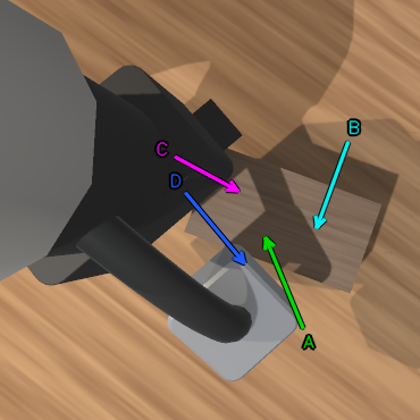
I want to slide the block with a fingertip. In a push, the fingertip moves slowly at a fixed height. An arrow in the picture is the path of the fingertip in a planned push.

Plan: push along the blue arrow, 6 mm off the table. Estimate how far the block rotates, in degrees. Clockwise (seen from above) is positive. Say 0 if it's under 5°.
-34
